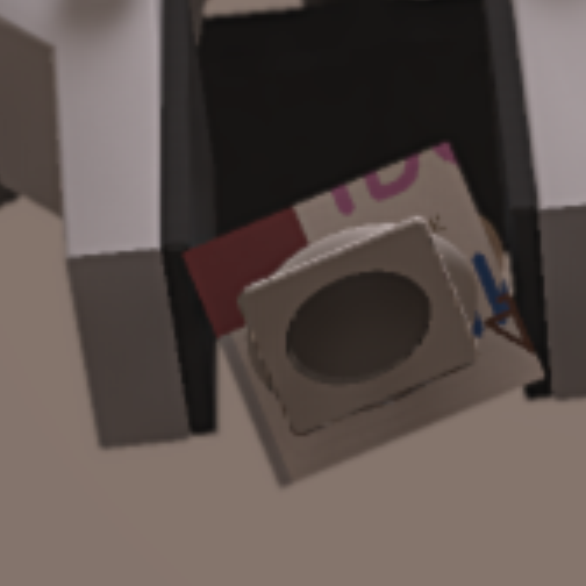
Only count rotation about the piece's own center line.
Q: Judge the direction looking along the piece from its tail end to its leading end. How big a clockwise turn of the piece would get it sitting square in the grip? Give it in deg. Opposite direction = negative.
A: -17
